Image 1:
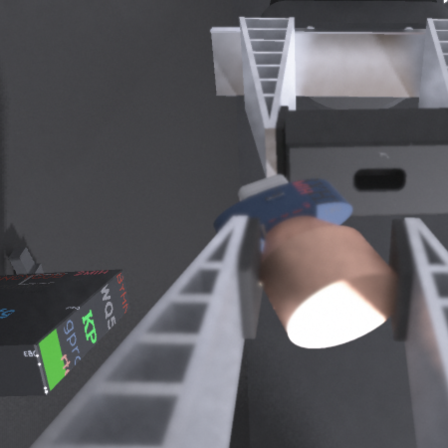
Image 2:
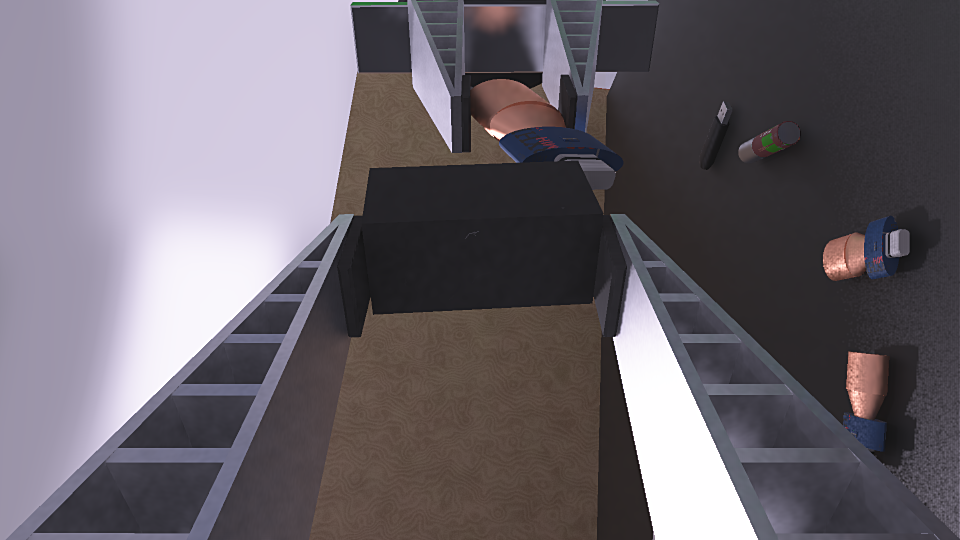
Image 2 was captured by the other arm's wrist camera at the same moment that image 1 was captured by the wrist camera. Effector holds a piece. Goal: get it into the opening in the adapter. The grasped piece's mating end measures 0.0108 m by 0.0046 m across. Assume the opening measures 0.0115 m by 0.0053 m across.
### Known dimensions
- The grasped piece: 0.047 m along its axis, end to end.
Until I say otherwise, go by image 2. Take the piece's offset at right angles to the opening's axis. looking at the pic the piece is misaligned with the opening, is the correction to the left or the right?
to the left
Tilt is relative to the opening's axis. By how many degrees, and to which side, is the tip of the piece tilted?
17° to the right
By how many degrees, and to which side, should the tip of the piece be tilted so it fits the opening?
17° to the left
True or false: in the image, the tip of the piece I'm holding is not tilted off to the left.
True
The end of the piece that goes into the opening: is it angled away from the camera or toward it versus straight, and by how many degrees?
Away from the camera, 7°
